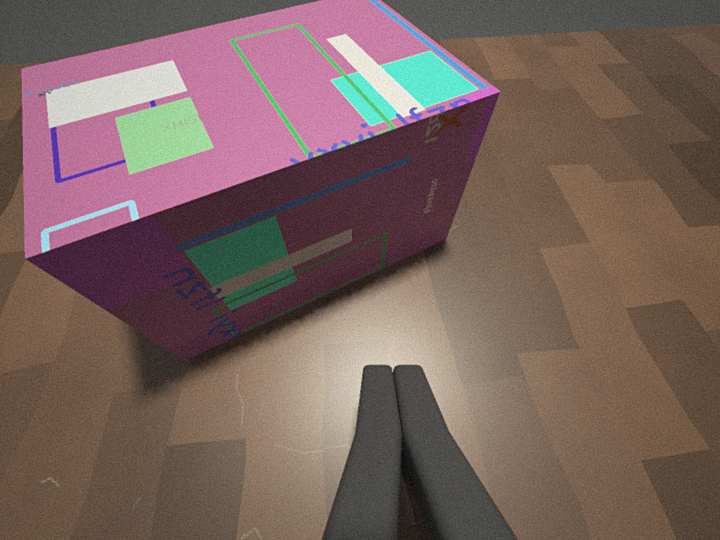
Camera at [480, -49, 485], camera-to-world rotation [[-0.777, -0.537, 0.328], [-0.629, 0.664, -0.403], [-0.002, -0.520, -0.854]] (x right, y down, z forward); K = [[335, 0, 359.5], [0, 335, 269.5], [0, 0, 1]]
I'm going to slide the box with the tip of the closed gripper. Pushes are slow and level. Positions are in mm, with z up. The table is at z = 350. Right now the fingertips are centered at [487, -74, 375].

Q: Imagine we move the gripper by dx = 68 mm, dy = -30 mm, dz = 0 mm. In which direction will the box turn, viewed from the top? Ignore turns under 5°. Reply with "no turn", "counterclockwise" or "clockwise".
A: no turn
